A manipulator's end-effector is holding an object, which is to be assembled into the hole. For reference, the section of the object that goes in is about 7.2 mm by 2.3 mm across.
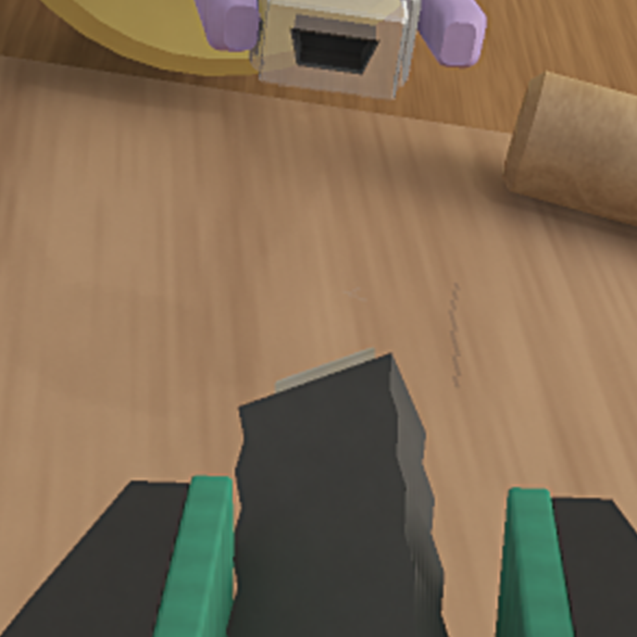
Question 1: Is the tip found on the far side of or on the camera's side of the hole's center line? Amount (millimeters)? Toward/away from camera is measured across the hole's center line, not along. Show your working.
Tip at (330, 376), hole at (332, 52)
Gap along the axis ≈ 64.6 mm
Pushed straight in, it lands at (346, 54)
Its miss has a component of 1.8 px away from the camera
Scale that way ≈ 9.65 px/mm
Offset = 1.8 / 9.65 = 0.2 mm
Final answer: far side, 0.2 mm
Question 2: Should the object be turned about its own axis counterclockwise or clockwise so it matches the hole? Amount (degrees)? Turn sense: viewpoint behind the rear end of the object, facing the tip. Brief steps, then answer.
Across its tip, its midline runs from (283, 393) to (378, 359)
Matched to the hole, that would run from (280, 371) to (381, 382)
So it's rolled about 30° counterclockwise
Final answer: clockwise, 30°
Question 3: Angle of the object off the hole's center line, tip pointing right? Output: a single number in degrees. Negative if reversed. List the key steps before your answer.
Tip at (330, 376)
20 mm back along its center line: (338, 556)
If it were straight, that would be at (322, 554)
The difference has a component of 16.0 px right
At about 17.52 px/mm, that's 16.0 / 17.52 = 0.9 mm
Its rear end leans asin(0.9 / 20) = 3° that way, so its tip points left
Final answer: -3
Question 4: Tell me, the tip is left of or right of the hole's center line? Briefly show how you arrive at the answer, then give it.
Tip at (330, 376), hole at (332, 52)
Gap along the axis ≈ 64.6 mm
Pushed straight in, it lands at (346, 54)
Its miss has a component of 13.9 px right
Scale that way ≈ 9.83 px/mm
Offset = 13.9 / 9.83 = 1.4 mm
Final answer: right
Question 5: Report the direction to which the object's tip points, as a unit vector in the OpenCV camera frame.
[0.00, -0.57, 0.82]
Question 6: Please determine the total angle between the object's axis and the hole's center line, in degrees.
3°
